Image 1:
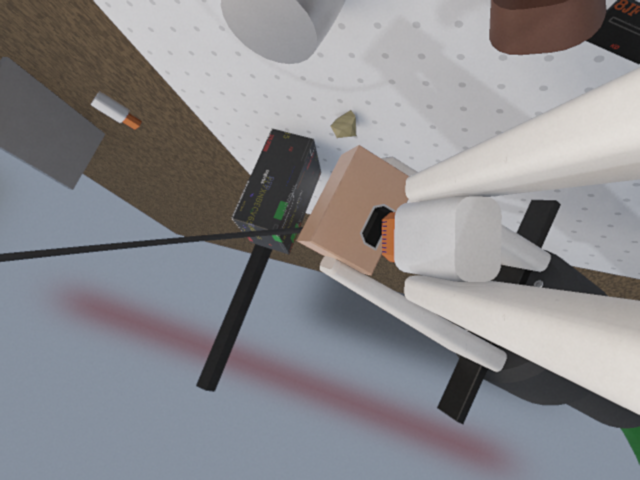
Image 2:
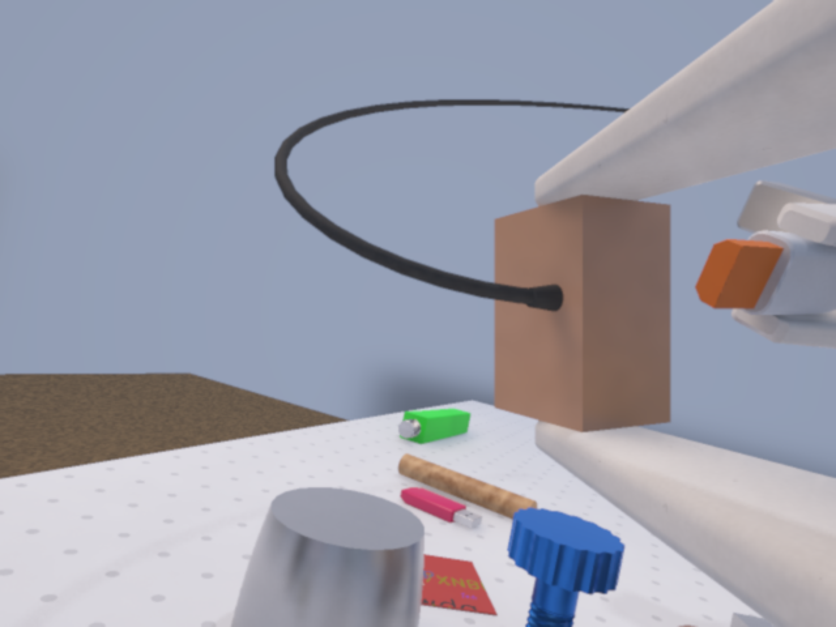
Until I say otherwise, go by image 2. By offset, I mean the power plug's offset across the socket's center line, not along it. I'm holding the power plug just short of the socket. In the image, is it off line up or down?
up
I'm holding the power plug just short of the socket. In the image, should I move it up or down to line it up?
down
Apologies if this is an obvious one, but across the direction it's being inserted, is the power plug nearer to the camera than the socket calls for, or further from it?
further
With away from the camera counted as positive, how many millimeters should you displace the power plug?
-4 mm
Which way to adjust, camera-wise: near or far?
Near.
